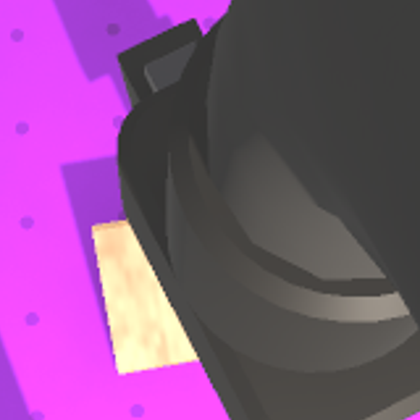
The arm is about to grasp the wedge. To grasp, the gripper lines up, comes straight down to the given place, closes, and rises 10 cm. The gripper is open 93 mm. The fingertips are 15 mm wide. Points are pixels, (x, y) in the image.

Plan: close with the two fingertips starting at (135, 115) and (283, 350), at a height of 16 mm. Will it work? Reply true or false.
false
